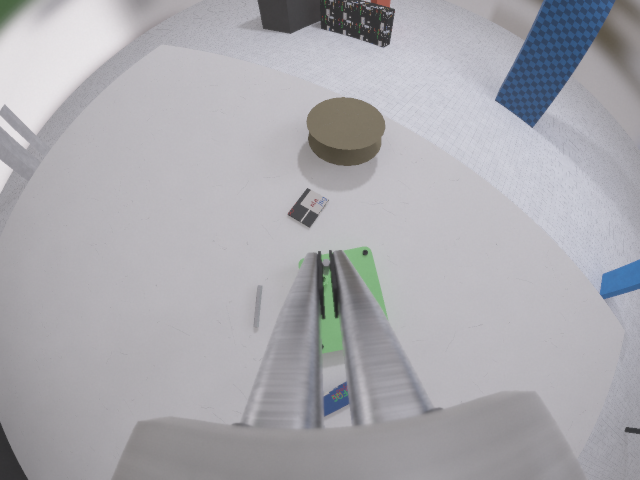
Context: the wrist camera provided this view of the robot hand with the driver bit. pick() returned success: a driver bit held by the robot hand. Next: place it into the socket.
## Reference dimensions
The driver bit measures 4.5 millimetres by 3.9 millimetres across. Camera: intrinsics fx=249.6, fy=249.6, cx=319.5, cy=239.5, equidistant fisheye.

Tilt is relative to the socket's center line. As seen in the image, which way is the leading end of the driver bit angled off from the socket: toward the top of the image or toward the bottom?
top
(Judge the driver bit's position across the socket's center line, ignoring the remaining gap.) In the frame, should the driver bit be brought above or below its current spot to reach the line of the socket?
Above
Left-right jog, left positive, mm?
3 mm
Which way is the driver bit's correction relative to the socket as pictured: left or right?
Left
